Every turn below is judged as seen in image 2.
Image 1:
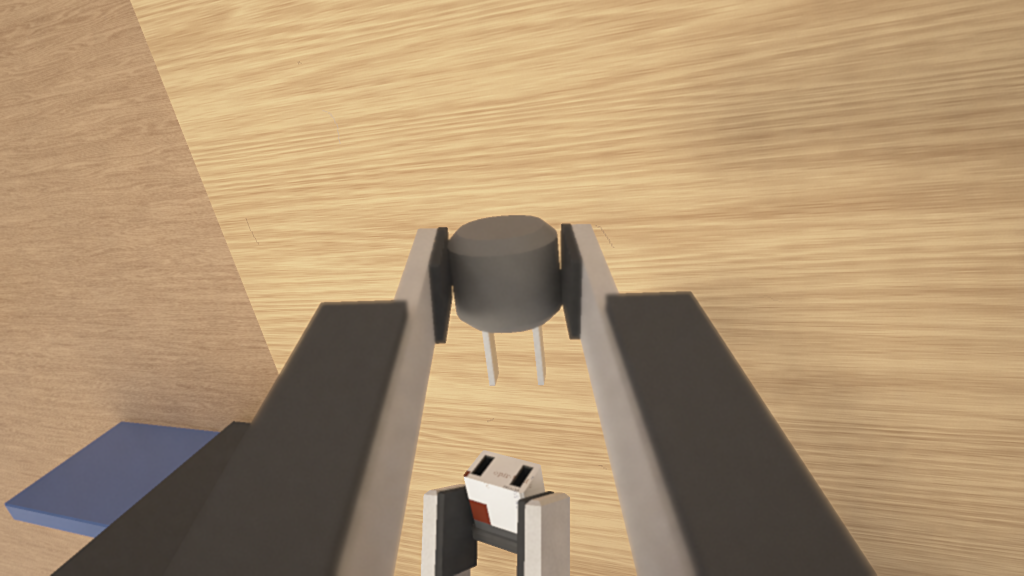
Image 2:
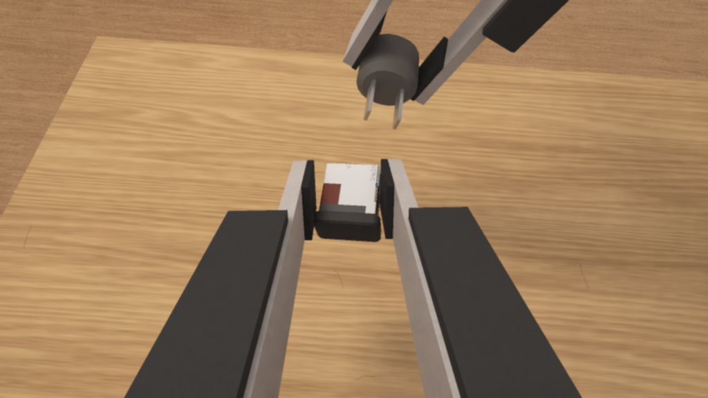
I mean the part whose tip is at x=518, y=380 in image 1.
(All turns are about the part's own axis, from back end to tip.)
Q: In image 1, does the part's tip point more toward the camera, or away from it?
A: Away

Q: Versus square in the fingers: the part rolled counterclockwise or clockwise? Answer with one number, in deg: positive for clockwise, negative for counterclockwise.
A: -9
